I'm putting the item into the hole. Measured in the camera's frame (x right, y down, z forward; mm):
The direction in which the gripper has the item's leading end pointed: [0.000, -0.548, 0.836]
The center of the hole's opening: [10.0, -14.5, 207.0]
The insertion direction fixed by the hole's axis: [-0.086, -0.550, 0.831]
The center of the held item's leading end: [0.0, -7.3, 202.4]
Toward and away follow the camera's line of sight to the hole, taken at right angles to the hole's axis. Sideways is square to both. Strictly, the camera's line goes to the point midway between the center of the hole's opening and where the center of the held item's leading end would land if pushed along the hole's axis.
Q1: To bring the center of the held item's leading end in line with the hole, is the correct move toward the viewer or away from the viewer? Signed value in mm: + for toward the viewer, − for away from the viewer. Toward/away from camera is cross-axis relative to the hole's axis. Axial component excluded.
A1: 1.4

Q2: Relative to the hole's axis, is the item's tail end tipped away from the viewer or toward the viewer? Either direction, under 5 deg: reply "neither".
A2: neither

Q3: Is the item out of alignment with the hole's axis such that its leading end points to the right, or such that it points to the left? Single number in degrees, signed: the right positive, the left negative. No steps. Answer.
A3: 5

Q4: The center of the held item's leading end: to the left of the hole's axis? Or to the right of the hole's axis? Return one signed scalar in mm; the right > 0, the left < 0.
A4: -11.1
